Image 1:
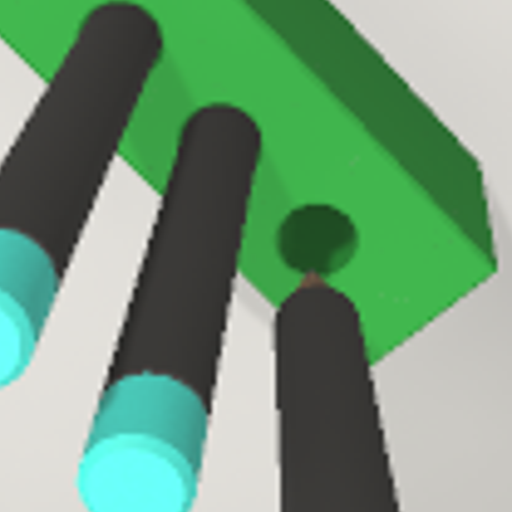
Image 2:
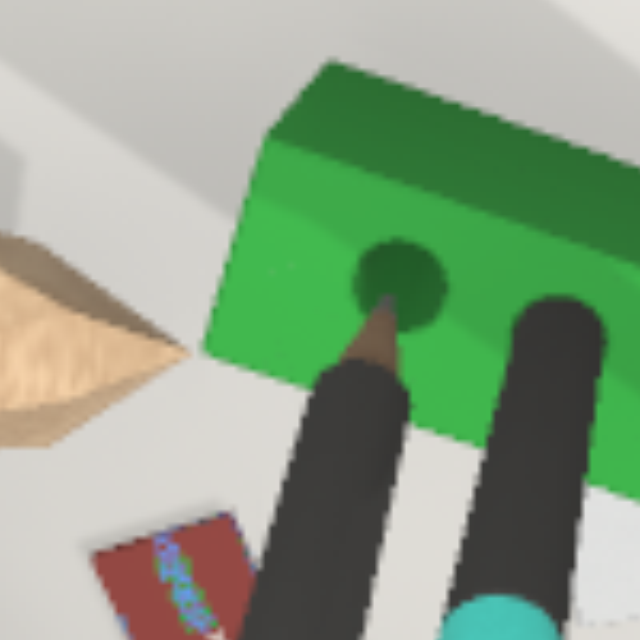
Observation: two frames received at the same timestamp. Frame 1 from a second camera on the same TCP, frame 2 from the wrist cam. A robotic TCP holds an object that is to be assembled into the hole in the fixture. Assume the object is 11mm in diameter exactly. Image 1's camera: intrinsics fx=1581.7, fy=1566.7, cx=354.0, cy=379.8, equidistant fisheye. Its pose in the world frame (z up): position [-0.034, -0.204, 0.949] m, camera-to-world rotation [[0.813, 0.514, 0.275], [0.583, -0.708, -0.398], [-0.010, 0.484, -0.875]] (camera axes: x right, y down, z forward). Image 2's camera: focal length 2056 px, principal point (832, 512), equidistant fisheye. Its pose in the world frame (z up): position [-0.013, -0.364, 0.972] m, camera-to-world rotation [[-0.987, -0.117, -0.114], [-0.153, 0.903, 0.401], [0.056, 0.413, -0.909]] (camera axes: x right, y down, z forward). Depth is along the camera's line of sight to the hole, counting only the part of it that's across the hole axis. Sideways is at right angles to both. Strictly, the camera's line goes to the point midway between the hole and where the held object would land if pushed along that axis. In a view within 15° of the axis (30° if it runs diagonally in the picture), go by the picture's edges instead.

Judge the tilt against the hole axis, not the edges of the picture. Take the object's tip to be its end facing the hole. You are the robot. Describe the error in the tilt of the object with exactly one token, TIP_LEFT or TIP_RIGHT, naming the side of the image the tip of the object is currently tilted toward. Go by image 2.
TIP_LEFT
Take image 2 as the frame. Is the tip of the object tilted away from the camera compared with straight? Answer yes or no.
no
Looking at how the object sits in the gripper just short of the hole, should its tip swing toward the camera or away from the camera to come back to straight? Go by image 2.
Its tip should swing 8° away from the camera.
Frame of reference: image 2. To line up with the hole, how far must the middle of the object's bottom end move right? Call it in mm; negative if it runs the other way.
1
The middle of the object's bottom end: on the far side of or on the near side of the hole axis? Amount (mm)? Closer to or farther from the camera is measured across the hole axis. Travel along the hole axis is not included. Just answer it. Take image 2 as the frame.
1 mm to the near side
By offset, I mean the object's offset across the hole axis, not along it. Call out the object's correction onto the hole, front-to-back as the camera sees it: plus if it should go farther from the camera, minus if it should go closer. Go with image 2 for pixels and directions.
+1 mm
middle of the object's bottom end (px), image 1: (310, 273)
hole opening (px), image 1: (317, 241)
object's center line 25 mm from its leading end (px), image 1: (317, 329)
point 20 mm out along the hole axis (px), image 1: (312, 302)
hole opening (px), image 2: (398, 288)
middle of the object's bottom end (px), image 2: (388, 298)
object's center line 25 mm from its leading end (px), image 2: (358, 409)
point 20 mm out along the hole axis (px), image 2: (373, 344)
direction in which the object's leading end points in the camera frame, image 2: [-0.06, -0.56, 0.83]
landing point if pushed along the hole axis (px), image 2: (398, 276)
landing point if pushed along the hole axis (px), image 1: (312, 249)
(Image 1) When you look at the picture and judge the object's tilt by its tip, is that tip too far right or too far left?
The tip is too far left.
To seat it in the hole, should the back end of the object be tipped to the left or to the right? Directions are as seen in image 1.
left
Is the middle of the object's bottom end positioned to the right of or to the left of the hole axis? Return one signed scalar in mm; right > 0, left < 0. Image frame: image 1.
-1
